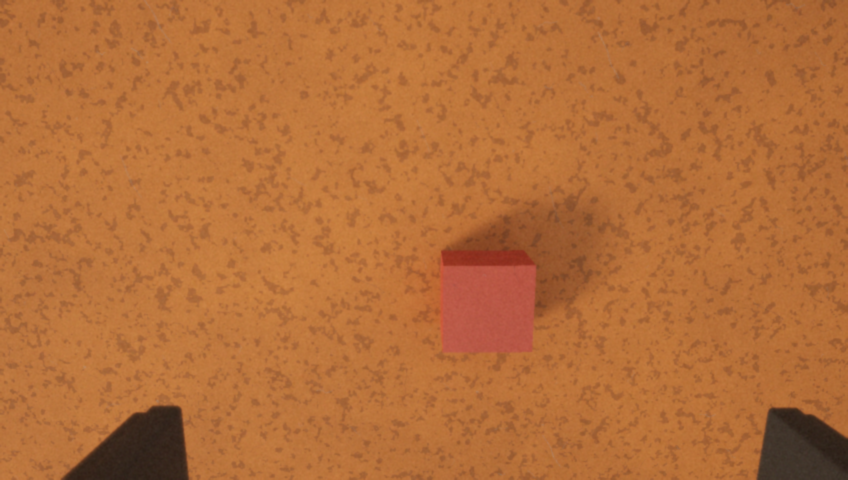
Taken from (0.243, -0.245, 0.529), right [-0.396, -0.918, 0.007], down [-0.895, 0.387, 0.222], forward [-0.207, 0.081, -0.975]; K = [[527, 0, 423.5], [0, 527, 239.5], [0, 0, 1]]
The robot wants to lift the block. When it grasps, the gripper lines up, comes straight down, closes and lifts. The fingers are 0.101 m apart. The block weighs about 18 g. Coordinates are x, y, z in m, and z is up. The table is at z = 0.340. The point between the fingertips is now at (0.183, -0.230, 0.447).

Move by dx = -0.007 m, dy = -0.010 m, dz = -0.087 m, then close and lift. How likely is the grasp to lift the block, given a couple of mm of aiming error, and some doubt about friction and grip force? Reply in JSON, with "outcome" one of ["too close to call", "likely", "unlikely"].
{"outcome": "too close to call"}

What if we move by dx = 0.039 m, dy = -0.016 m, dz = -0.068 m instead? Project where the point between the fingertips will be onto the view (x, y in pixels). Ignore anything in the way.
(450, 185)

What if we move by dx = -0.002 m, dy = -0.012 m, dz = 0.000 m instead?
(540, 455)
